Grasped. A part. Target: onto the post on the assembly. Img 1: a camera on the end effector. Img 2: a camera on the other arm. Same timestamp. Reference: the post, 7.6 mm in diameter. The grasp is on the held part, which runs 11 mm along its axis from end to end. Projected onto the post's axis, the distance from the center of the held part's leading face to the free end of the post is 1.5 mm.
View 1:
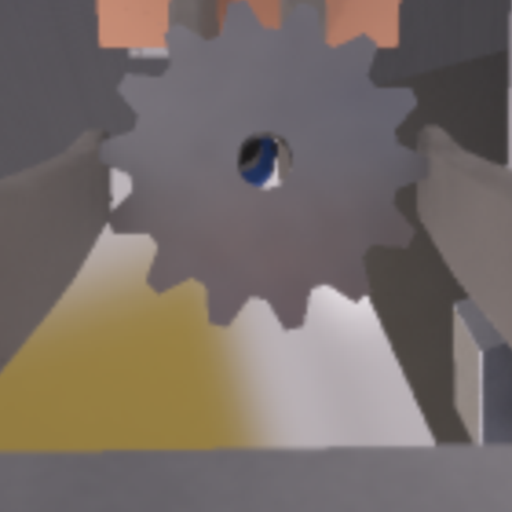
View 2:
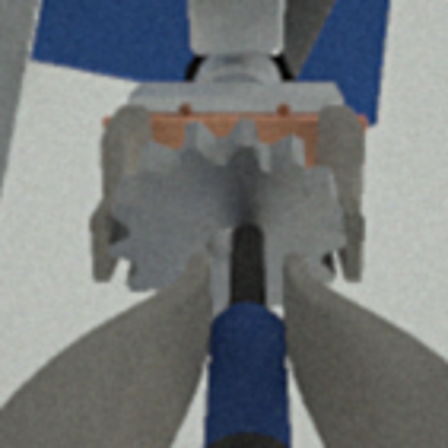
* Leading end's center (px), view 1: (264, 163)
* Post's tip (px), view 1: (238, 142)
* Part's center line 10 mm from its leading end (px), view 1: (264, 159)
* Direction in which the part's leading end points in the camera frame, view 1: [-0.02, 0.18, 0.98]
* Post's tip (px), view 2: (247, 237)
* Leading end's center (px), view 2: (227, 246)
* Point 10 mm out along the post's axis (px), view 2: (247, 209)
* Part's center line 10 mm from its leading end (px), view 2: (228, 218)
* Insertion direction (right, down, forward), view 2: [0.00, 0.57, -0.82]
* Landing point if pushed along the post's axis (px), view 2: (227, 250)
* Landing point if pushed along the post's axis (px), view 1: (264, 163)
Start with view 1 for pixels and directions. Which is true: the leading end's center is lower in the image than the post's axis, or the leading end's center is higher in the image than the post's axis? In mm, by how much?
Lower, 4 mm
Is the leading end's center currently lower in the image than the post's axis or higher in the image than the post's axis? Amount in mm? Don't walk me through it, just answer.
Lower, 4 mm
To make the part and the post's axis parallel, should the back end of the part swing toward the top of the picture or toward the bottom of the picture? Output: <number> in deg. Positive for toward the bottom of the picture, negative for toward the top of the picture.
0
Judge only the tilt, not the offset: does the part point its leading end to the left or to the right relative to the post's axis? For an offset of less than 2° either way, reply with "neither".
neither
